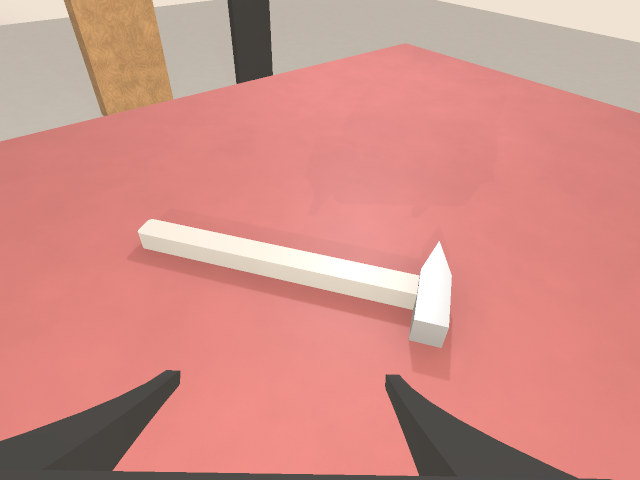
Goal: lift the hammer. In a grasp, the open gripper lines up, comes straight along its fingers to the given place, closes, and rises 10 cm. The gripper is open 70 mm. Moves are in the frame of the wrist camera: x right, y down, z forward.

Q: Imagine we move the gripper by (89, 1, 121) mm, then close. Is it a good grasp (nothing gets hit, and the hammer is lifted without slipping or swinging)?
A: No

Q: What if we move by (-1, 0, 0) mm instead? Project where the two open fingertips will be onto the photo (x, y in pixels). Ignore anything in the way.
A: (177, 376) and (382, 380)

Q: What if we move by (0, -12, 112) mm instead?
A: (242, 295) and (356, 298)
